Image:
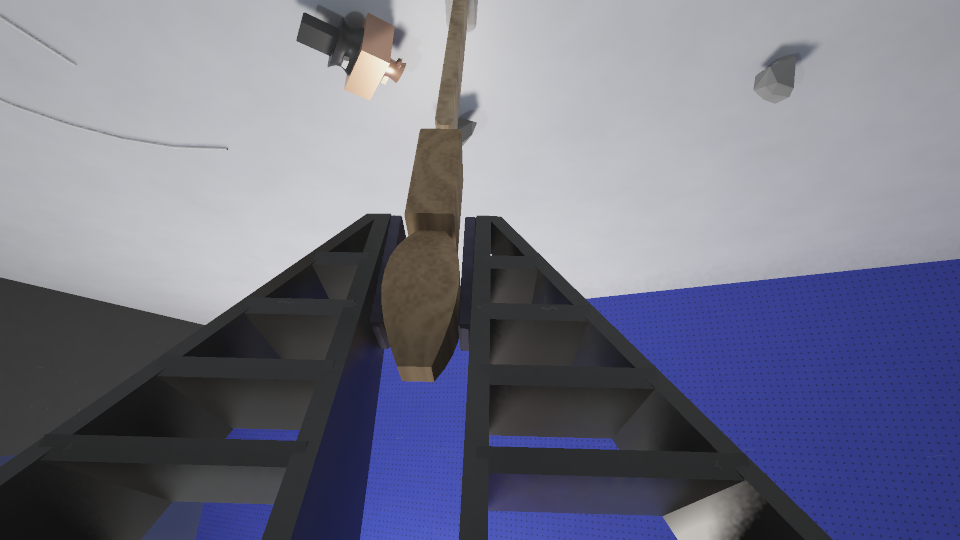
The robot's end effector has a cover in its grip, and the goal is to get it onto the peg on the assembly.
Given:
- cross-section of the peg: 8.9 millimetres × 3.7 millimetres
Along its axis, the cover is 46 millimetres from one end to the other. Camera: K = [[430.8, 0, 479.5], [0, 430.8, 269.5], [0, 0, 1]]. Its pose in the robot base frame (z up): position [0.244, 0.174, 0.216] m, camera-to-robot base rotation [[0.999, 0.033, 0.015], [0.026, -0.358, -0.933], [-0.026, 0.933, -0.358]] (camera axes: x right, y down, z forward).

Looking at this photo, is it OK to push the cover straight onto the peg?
Yes. It's lined up and straight, so push it straight on.

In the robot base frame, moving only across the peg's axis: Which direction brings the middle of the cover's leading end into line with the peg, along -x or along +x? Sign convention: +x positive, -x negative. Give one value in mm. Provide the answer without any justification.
0.0

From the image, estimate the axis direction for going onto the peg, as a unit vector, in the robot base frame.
[0.01, -0.28, -0.96]

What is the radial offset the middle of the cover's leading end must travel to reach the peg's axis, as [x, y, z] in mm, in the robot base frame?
[0.0, 0.0, 0.0]

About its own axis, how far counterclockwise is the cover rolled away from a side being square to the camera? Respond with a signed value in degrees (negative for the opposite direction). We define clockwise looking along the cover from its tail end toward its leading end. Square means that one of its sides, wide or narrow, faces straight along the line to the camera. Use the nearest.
9.4
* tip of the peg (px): (444, 139)
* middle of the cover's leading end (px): (442, 156)
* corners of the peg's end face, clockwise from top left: (437, 122), (450, 123), (452, 155), (439, 155)
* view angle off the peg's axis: 36.5 degrees
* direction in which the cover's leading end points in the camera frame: [0.03, -0.80, 0.60]
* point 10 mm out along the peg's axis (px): (440, 171)
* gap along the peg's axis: 5.4 mm
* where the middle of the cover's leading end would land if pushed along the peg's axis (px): (444, 139)
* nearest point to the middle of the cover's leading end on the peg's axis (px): (442, 156)
